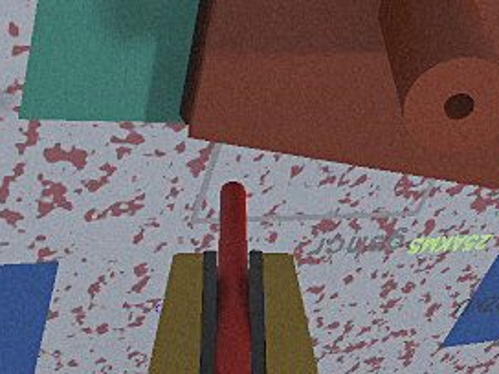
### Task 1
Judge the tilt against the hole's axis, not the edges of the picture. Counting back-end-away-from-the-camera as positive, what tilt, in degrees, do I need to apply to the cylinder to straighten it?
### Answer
13.7 degrees

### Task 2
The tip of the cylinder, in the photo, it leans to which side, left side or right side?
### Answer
left

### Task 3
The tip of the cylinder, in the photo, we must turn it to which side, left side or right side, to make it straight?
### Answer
right

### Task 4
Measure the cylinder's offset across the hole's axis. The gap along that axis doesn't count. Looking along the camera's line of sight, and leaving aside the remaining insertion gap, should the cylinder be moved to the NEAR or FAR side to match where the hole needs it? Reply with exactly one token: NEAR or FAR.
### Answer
NEAR

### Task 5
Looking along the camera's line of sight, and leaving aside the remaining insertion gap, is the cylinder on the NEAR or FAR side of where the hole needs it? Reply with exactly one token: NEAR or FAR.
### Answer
FAR

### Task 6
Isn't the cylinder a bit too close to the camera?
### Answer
No

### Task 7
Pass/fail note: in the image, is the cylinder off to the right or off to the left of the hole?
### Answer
Off to the left
